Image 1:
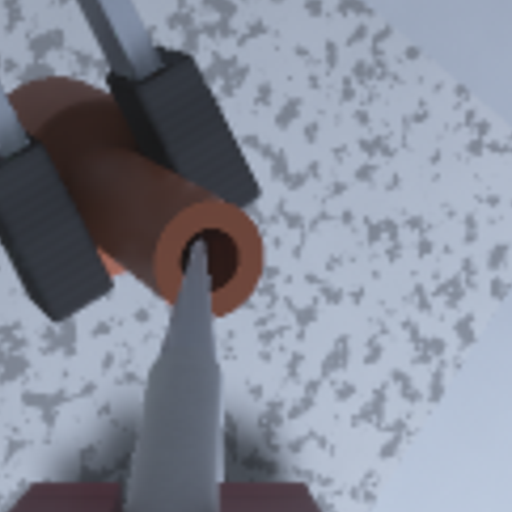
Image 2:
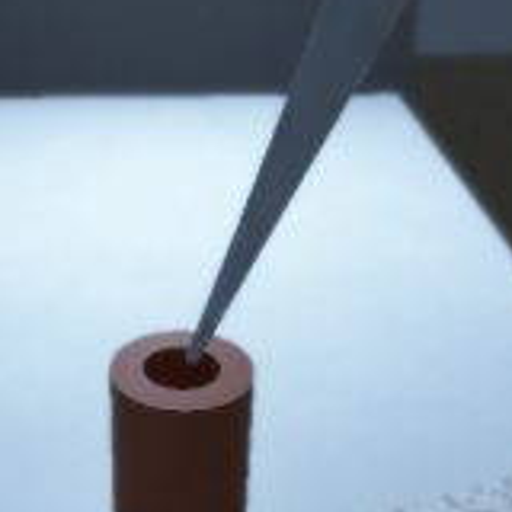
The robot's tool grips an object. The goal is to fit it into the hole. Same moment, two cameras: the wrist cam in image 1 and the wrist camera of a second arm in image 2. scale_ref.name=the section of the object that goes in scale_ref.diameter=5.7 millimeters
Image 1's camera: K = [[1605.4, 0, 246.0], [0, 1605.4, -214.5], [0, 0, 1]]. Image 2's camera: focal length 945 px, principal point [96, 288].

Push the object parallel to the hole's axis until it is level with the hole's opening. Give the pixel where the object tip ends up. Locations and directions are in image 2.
[191, 387]

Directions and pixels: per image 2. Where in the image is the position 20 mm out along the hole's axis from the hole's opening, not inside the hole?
[185, 154]

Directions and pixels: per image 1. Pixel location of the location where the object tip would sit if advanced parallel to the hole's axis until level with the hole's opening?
[191, 239]

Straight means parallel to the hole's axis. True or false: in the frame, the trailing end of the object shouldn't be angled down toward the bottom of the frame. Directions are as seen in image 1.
True

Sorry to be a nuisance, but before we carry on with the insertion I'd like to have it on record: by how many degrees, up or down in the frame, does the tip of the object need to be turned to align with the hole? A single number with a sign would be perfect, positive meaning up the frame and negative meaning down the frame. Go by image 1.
-4.1°

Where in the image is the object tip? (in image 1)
[199, 245]

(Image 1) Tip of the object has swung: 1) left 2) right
2

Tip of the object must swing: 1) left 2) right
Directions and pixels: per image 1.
1

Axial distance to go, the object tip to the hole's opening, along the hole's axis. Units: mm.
3.0 mm

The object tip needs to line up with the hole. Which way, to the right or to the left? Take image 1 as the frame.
right

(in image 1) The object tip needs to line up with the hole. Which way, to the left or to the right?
right

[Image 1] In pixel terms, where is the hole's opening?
[209, 260]

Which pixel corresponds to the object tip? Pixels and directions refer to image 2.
[191, 358]

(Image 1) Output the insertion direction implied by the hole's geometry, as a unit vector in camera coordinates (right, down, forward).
[-0.34, 0.07, 0.94]

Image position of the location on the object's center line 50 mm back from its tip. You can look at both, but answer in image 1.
[180, 430]

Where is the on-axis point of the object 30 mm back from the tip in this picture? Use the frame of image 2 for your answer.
[350, 28]

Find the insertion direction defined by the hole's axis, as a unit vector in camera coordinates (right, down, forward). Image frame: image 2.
[0.03, 0.88, 0.48]

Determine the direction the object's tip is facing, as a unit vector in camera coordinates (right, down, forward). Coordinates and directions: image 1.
[0.00, 0.00, 1.00]

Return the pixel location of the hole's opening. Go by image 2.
[181, 367]

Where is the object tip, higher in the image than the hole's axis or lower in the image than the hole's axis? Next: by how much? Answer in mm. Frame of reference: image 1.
higher, 2.4 mm

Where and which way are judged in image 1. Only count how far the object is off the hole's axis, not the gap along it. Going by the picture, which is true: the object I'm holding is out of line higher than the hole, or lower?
higher

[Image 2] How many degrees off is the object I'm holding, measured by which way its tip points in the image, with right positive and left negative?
-19.5°
